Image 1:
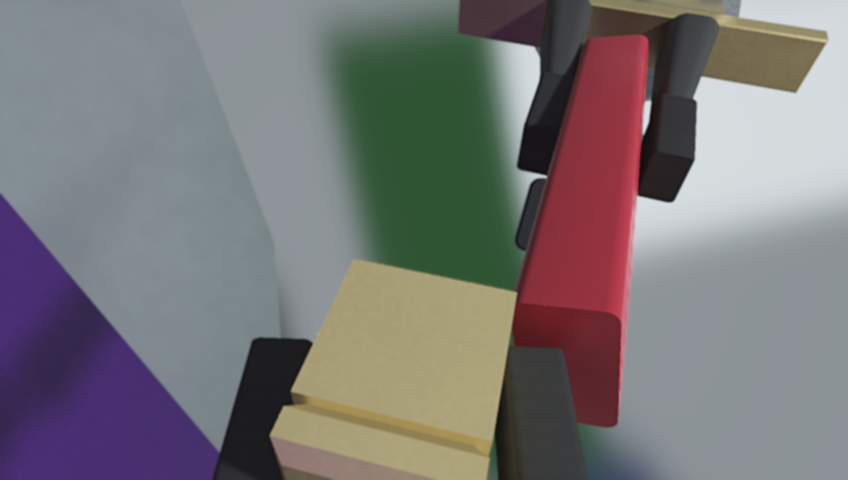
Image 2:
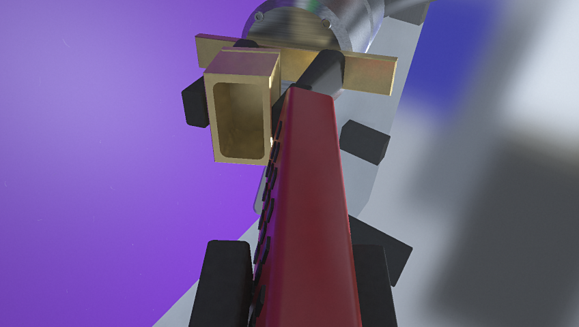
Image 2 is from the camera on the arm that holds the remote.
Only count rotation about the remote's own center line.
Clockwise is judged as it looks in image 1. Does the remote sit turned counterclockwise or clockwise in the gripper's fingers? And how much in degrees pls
14 degrees counterclockwise

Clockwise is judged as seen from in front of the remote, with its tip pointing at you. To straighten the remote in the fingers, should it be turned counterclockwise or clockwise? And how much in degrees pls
14 degrees clockwise

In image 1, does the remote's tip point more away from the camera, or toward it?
toward
